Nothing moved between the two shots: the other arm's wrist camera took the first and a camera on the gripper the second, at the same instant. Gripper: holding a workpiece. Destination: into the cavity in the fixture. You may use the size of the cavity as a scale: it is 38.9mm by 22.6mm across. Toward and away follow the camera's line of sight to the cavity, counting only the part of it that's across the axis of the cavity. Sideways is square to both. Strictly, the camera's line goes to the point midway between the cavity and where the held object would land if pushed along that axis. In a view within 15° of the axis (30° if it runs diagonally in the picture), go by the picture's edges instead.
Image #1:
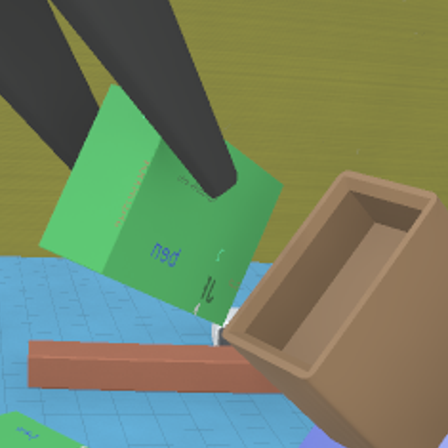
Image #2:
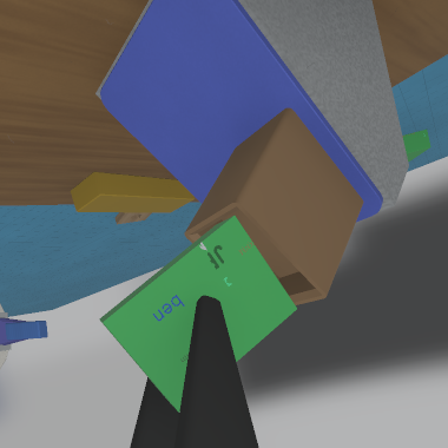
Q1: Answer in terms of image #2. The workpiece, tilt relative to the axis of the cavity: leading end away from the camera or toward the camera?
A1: toward
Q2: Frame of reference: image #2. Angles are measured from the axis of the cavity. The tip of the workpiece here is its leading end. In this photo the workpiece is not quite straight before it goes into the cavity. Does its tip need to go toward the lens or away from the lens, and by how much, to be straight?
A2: Away from the lens, 12°
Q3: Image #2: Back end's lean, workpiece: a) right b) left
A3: b
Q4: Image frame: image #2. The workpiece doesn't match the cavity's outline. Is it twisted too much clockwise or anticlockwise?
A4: anticlockwise
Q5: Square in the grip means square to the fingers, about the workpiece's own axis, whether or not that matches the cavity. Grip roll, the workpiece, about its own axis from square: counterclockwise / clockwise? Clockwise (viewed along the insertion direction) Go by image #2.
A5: clockwise
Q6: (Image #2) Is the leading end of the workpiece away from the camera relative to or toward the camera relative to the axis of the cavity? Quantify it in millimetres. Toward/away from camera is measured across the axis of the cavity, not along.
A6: toward, 18 mm
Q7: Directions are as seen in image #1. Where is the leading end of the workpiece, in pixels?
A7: (223,244)
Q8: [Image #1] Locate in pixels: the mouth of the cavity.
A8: (327,267)
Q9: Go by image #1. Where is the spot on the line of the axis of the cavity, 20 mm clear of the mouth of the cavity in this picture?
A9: (274,207)
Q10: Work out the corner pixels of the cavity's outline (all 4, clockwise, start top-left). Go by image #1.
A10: (344,184), (418,204), (307,360), (238,327)
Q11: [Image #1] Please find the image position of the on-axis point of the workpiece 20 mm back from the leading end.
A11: (176,216)
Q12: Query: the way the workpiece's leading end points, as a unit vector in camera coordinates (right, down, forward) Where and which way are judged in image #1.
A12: [0.48, 0.29, 0.83]
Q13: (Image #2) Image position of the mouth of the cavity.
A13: (254,265)
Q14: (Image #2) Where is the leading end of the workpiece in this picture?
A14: (255,265)
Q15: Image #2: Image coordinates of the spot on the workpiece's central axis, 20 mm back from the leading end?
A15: (204,308)
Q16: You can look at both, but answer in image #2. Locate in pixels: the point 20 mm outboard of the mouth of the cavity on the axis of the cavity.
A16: (231,311)
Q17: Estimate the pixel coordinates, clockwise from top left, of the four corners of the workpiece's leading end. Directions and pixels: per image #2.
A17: (215,224), (235,214), (297,308), (272,307)
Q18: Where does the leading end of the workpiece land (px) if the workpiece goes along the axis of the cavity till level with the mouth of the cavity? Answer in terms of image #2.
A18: (271,233)
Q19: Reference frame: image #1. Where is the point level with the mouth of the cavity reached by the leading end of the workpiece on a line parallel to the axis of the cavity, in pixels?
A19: (257,279)
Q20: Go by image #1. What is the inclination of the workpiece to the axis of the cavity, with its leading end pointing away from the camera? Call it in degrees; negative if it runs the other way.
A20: 24
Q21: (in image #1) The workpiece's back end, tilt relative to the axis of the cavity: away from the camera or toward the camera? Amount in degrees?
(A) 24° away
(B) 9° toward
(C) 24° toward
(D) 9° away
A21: C
